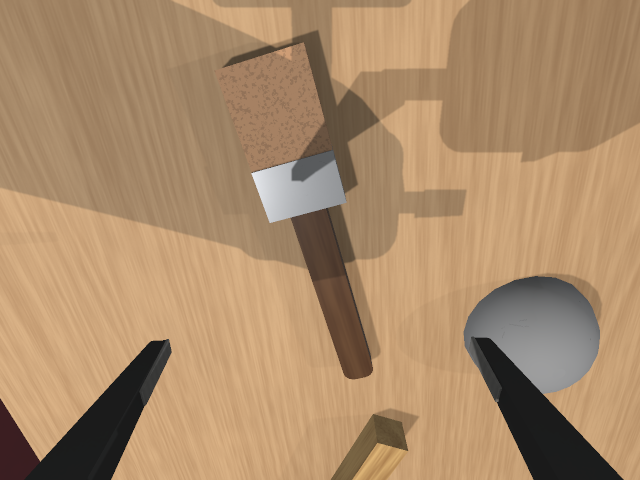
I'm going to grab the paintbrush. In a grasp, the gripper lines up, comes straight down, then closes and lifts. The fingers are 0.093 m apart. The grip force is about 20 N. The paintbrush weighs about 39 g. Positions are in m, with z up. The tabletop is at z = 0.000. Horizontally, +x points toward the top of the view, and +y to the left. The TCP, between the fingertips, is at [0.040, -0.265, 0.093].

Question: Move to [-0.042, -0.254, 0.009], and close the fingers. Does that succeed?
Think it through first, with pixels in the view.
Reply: Open fingertips: [222, 356] and [378, 355]
Their height above the table: 0.009 m
Way in: clear.
The fingers overlap it by 0.003 m from their tips.
Width at the pads: 0.017 m
Once gripped, the pads press on it head-on.
Weight: about 39 g
Center of mass: [310, 216], 0.092 m horizontally from the middle of where it's gripped
The pads can hold that.
Answer: Yes
